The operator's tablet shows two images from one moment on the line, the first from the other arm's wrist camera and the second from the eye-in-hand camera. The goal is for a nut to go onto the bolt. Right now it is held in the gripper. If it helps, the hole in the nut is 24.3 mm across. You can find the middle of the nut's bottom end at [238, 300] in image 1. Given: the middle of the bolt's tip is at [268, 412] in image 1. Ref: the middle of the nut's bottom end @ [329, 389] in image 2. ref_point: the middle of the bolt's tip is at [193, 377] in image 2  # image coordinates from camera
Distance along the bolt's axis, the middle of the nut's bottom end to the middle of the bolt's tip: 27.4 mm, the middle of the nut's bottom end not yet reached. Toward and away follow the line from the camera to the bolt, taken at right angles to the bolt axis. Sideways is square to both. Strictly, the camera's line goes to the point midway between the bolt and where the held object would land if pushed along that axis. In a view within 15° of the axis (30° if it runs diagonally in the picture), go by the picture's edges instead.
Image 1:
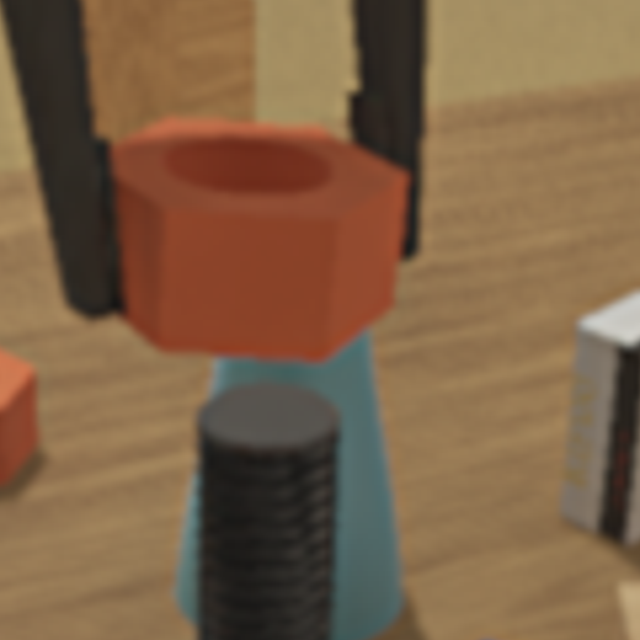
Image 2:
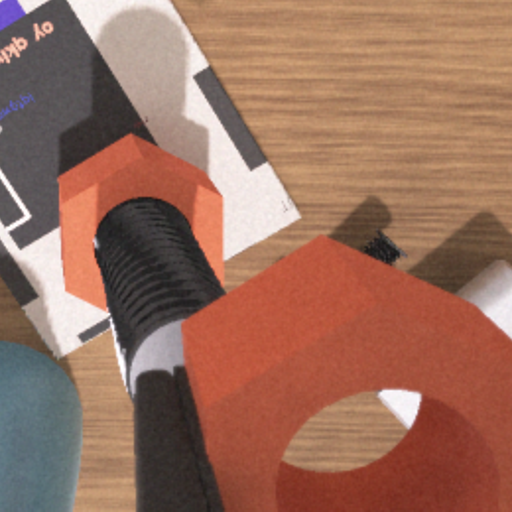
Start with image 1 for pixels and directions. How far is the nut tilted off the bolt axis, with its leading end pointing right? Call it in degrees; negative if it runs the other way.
-4
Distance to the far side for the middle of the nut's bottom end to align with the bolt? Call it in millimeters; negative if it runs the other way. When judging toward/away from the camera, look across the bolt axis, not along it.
+18.8
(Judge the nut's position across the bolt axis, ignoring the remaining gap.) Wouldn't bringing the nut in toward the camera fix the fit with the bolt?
No
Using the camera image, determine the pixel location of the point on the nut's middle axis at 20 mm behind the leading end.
[248, 167]
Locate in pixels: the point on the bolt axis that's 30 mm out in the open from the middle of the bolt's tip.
[269, 235]
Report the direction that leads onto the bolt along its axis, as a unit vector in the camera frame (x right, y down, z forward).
[0.07, 0.89, 0.45]
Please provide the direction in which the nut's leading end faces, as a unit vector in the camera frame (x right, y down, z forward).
[0.00, 0.89, 0.45]
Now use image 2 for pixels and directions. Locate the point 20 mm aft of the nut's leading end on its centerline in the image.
[385, 489]
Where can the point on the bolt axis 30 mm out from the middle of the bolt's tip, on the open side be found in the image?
[239, 502]
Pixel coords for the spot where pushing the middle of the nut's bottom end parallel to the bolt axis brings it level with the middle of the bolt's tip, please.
[268, 295]
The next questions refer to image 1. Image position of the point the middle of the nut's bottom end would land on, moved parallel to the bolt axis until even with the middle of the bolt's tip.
[238, 470]
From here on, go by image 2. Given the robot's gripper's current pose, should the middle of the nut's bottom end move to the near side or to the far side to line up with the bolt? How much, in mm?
far side, 7.9 mm
